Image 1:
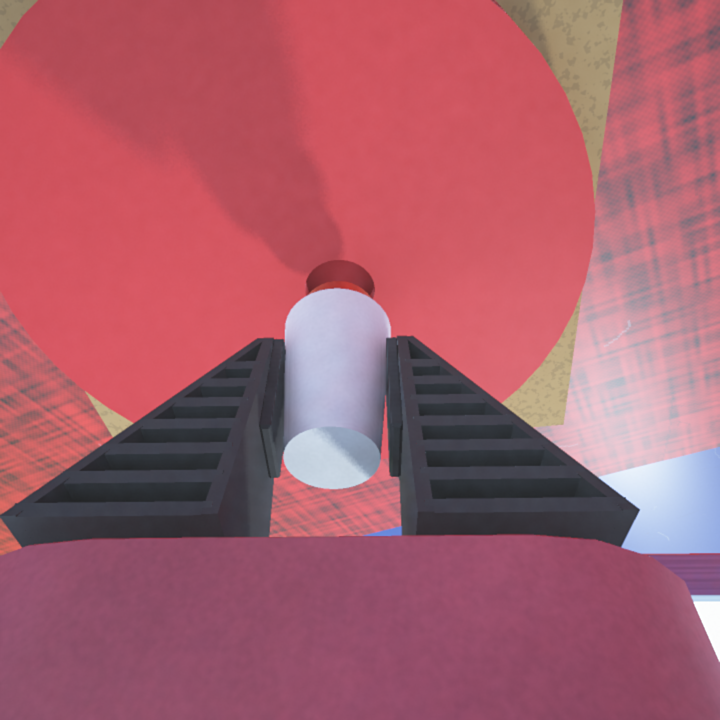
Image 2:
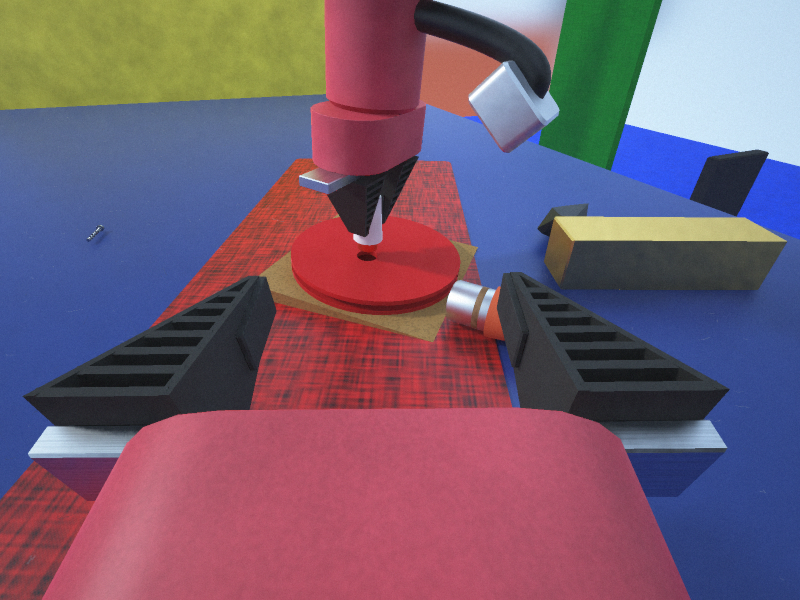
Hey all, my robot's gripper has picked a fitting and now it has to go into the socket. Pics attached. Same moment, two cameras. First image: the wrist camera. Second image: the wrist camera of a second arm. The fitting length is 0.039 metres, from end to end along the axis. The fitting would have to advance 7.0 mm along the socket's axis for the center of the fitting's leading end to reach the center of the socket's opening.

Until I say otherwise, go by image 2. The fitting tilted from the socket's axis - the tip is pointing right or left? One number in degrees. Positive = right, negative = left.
0
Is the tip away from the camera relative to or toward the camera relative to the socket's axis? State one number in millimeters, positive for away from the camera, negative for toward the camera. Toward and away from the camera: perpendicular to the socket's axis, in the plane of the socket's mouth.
0
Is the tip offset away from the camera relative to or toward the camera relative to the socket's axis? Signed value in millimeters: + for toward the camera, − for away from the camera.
0
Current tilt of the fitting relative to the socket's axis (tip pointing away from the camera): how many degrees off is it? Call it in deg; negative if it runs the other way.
0
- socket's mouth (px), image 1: [339, 290]
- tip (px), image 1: [339, 309]
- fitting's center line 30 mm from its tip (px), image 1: [334, 415]
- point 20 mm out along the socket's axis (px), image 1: [337, 350]
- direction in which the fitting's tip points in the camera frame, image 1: [0.00, -0.66, 0.75]
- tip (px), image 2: [367, 247]
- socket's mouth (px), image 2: [367, 255]
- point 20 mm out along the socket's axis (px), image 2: [368, 231]
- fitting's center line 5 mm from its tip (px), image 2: [367, 241]
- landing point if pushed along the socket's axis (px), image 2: [367, 255]
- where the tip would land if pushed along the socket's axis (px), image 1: [339, 290]
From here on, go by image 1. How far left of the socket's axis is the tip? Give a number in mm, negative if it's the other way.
0
